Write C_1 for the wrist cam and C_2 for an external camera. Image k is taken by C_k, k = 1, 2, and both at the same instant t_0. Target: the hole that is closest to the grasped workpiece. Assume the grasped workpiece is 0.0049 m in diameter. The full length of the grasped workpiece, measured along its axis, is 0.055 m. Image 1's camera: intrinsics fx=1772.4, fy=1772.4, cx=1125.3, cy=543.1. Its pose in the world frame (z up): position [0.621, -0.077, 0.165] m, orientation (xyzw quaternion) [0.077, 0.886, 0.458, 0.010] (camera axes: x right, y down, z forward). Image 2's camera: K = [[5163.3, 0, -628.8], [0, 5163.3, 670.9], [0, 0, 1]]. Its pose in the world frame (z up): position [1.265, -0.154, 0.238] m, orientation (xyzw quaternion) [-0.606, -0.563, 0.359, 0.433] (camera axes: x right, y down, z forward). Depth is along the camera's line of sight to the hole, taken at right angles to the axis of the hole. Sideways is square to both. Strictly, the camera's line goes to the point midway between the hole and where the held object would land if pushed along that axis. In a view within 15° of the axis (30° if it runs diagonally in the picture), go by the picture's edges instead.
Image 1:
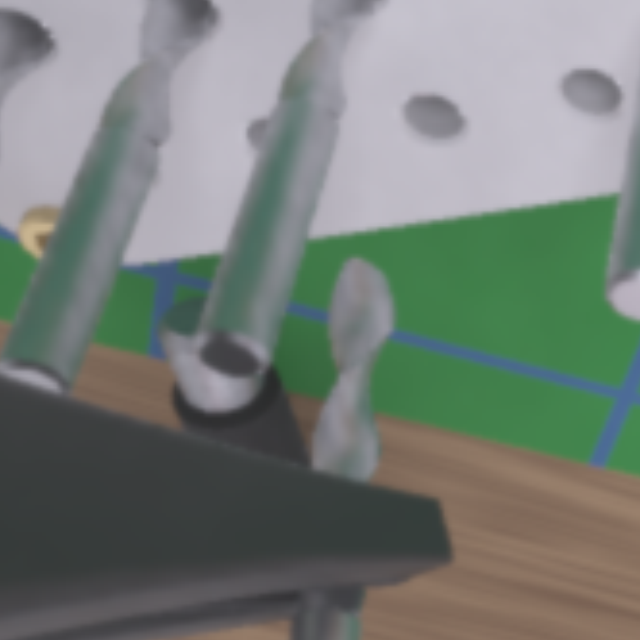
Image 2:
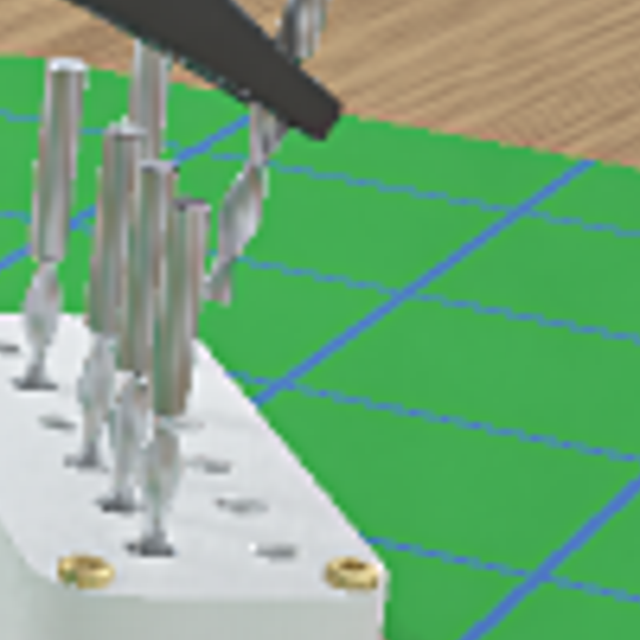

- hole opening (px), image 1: (432, 120)
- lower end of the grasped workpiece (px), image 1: (367, 273)
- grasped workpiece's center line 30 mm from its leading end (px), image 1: (328, 611)
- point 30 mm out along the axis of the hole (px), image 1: (366, 372)
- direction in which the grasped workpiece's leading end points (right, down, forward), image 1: [-0.08, -0.91, 0.41]
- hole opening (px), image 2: (209, 464)
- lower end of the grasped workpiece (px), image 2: (212, 298)
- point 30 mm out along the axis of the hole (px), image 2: (238, 225)
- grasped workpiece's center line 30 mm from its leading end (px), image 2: (289, 59)
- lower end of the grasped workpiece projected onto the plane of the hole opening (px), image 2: (193, 465)
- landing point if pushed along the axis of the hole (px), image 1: (414, 102)

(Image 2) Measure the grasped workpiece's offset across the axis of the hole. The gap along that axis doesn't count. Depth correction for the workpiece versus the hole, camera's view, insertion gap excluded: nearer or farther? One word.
farther

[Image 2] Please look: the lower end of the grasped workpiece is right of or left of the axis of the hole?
left

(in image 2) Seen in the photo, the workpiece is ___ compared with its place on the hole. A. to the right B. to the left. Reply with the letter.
B

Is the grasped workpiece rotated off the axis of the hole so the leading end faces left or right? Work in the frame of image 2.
left

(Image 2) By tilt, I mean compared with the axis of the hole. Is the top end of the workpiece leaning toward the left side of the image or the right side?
Right side

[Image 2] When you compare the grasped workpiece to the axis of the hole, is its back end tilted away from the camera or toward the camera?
away

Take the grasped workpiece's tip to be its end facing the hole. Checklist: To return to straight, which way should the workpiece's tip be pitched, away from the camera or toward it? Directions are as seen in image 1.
The tip should be pitched 9° away from the camera.

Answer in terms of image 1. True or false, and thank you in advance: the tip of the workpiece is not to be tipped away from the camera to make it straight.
False
